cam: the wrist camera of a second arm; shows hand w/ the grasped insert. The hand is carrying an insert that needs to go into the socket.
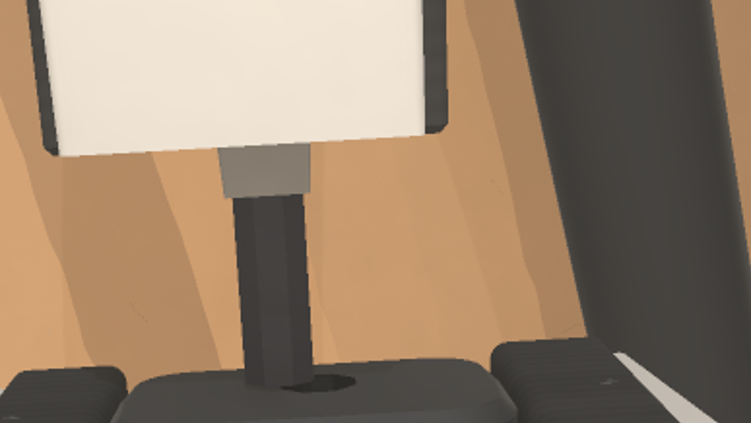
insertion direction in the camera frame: [0.06, 0.95, 0.32]
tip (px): x=280, y=380
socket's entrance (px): x=317, y=383
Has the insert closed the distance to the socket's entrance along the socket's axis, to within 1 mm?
yes
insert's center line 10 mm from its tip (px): x=271, y=239
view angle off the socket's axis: 77 degrees
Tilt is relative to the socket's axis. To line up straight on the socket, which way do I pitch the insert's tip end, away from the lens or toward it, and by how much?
Away from the lens, 4°
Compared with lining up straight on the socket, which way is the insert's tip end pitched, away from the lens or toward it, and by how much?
Toward the lens, 4°
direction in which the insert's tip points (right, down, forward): [0.06, 0.96, 0.26]
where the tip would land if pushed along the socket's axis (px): x=280, y=384
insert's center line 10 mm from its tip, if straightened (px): x=270, y=240
